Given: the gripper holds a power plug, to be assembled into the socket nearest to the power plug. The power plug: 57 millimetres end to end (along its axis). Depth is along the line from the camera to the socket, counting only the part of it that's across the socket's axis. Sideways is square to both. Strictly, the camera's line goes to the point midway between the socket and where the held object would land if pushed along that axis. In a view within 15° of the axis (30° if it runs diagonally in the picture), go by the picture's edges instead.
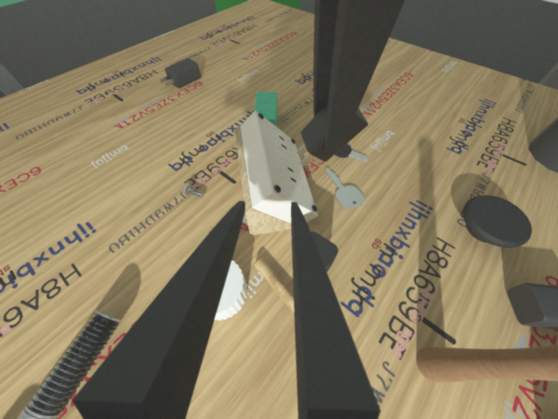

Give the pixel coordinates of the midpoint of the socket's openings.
[292, 174]
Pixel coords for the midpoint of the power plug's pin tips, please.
[300, 159]
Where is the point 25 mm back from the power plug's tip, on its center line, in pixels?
[321, 138]
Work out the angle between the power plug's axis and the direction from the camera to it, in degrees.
66°
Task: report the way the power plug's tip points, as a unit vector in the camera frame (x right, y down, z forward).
[-0.62, 0.53, 0.58]
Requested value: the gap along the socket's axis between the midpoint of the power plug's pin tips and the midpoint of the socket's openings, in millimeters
17.7 mm
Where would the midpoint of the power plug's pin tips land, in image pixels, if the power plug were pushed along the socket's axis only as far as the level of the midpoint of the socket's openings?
[285, 170]
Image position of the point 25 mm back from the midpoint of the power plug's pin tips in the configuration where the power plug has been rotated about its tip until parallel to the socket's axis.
[324, 141]
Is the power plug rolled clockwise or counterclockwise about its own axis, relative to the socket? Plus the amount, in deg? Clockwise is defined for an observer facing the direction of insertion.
Hard to tell from this view: somewhere between 11° clockwise and 18° counterclockwise. A closer look or another angle would help.
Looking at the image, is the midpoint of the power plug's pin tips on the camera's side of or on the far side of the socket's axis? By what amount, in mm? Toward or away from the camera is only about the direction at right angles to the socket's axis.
Unclear from this view: probably between 16.0 mm to the camera's side and 5.0 mm to the camera's side. A closer look or another angle would help.
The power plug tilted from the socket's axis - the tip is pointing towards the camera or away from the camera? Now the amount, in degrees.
Away, 5°
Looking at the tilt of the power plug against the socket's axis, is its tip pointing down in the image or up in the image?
Down
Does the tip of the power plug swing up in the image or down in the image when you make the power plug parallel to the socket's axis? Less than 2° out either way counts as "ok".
Up
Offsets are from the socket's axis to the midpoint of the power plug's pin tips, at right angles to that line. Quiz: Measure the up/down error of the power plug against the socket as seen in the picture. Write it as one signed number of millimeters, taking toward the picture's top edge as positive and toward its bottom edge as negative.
+6.4 mm
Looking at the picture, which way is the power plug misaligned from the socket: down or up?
Up
